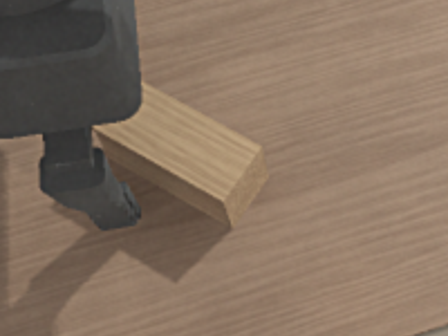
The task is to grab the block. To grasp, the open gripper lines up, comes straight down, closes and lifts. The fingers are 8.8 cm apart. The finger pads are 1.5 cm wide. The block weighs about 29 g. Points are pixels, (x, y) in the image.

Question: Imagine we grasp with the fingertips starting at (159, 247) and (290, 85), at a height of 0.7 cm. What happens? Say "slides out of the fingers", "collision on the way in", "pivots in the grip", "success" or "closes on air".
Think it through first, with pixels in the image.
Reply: Way in: clear.
The fingers overlap it by 2.3 cm from their tips.
Width at the pads: 2.8 cm
Once gripped, the pads press on it head-on.
Weight: about 29 g
Center of mass: (183, 152), 1.5 cm horizontally from the middle of where it's gripped
The pads can hold that.
Answer: success
